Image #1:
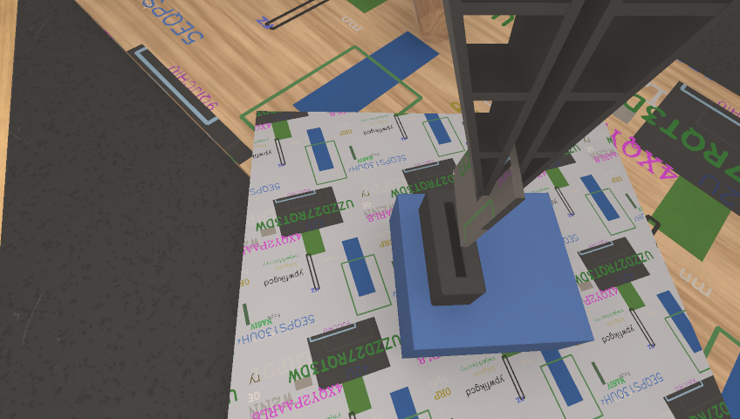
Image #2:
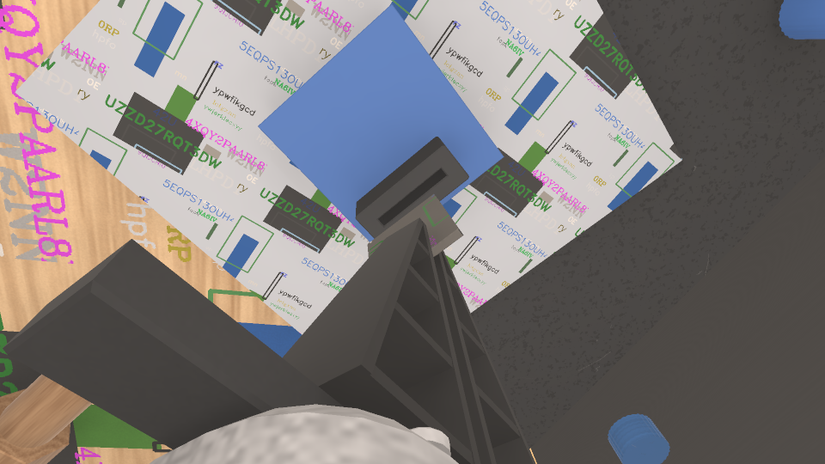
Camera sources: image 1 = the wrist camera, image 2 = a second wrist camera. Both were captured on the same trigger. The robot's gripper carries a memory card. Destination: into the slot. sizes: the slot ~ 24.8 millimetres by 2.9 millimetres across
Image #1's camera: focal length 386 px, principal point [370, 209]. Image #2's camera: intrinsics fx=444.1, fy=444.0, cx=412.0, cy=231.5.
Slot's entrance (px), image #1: [455, 237]
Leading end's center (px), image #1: [459, 207]
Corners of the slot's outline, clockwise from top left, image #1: [444, 201], [453, 201], [466, 276], [457, 276]
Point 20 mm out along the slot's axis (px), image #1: [477, 207]
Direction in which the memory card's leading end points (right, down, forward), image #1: [-0.14, 0.40, 0.91]
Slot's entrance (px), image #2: [412, 198]
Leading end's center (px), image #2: [402, 221]
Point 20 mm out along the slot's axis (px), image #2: [419, 222]
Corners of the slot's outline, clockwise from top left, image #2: [377, 219], [441, 168], [447, 175], [384, 226]
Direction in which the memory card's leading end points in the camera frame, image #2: [-0.12, -0.32, 0.94]
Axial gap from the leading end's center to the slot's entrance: 9.6 mm
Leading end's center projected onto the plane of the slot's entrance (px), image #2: [400, 210]
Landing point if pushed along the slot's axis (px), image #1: [450, 221]
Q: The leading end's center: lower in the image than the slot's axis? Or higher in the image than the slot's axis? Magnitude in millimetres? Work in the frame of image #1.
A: 5.2 mm higher
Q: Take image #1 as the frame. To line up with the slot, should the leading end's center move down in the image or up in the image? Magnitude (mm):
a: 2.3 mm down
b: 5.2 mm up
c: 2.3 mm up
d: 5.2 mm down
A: d
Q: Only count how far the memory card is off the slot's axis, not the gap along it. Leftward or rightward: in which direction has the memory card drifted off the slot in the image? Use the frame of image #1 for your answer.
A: Leftward
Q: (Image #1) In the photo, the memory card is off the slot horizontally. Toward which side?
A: The left side
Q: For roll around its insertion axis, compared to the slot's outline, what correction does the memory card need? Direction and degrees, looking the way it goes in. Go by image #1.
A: Counterclockwise 3°
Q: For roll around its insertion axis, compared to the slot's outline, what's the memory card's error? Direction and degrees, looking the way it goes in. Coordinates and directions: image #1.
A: Clockwise 3°
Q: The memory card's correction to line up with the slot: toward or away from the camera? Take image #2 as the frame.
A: Toward
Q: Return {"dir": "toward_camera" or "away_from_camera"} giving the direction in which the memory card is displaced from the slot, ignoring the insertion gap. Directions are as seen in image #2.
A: {"dir": "away_from_camera"}
